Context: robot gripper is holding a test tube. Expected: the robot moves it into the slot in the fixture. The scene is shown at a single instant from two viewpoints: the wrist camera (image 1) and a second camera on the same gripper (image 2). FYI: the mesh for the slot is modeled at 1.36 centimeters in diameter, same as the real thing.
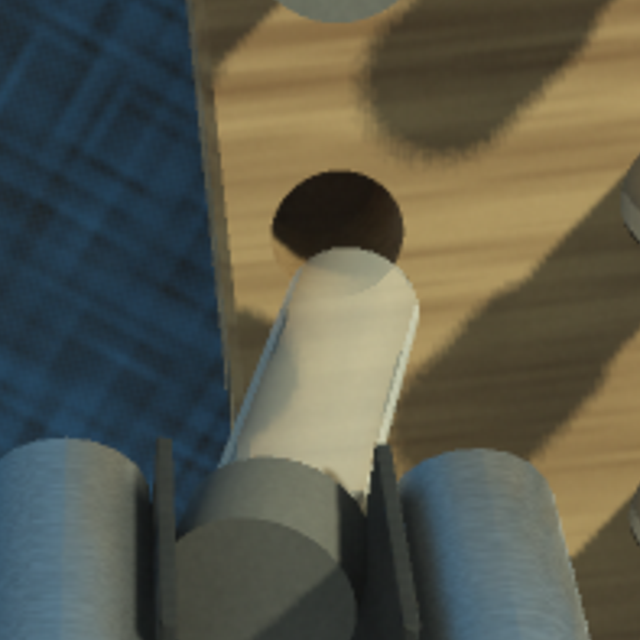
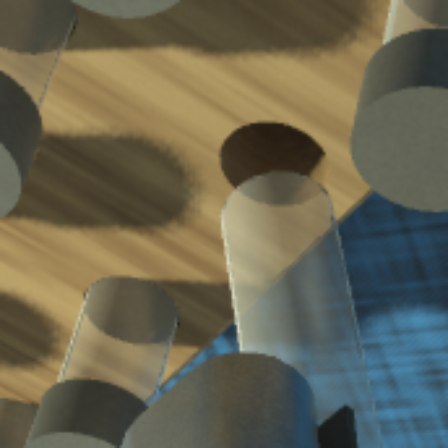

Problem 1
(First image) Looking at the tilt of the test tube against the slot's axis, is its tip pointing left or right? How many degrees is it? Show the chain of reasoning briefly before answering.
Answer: Tip at [353, 303]
30 mm back along its center line: [300, 466]
If it were straight, that would be at [394, 424]
The difference has a component of 103.7 px left
At about 11.8 px/mm, that's 103.7 / 11.8 = 8.8 mm
Its tail end leans asin(8.8 / 30) = 17° that way, so its tip points right
=> right, 17°
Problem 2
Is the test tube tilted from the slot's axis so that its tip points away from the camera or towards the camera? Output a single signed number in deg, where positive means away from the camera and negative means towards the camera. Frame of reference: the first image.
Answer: -3
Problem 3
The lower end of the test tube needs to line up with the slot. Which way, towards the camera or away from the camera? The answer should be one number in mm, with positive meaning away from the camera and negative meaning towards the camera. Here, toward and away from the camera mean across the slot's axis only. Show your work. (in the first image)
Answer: The first image: tip at [353, 303], slot at [337, 234]
The second image: tip at [275, 207], slot at [274, 165]
Let g be the gap along the axis, d the offset away from the first image's camera, and s the offset to the right in the first image
s ≈ -0.7 mm
In the first image it looks 6.9 mm out along the axis: 0.33 g + 0.95 d = 6.9
In the second image it looks 4.7 mm out along the axis: 0.69 g - 0.72 d - 0.13 s = 4.7
Solving: g = 10.5 mm, d = 3.6 mm
=> -3.6
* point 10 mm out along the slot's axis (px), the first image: [348, 266]
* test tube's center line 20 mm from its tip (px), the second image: [299, 341]
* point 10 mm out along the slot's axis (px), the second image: [260, 222]
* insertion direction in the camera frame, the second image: [0.18, -0.75, 0.64]
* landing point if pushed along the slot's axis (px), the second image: [290, 147]
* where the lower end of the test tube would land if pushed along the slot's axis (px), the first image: [341, 268]
